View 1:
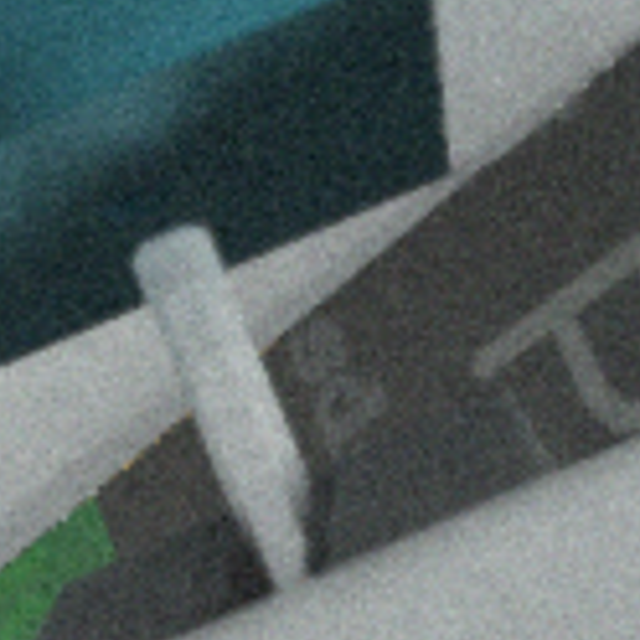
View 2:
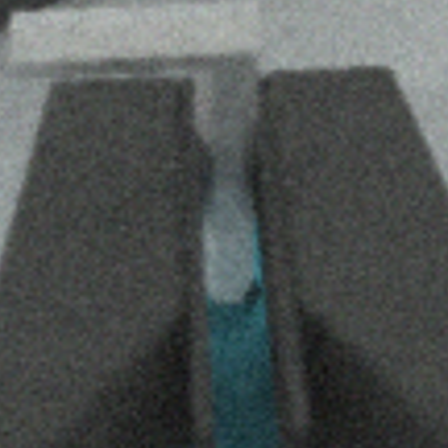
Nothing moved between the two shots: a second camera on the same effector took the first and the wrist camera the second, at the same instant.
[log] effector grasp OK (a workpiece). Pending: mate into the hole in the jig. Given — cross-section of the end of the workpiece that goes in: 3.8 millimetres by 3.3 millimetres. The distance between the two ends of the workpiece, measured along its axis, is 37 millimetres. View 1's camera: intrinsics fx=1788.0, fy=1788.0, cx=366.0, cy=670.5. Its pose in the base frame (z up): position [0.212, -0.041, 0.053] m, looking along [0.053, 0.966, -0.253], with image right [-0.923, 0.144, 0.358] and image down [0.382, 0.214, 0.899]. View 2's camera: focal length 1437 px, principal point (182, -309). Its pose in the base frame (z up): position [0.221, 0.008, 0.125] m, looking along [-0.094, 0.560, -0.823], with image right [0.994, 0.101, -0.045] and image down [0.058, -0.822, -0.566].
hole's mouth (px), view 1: (137, 203)
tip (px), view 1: (167, 243)
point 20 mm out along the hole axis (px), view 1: (299, 602)
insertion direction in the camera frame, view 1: [-0.38, -0.92, 0.08]
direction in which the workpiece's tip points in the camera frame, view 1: [-0.38, -0.92, 0.08]
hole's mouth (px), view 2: (236, 291)
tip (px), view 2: (227, 281)
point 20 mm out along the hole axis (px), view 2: (236, 170)
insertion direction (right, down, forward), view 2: [0.03, 0.70, 0.71]
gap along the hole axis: 2.4 mm
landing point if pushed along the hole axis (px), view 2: (227, 293)
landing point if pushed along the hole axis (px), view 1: (148, 196)
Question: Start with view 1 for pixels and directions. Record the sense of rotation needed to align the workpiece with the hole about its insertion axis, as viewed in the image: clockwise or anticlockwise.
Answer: clockwise
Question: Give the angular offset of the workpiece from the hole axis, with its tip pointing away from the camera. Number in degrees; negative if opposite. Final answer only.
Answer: 0
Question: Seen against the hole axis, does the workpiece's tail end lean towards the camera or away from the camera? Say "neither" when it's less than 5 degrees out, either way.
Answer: neither
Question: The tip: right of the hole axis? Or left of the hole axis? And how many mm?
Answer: right, 0.6 mm
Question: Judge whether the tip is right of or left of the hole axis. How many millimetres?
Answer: right, 0.6 mm
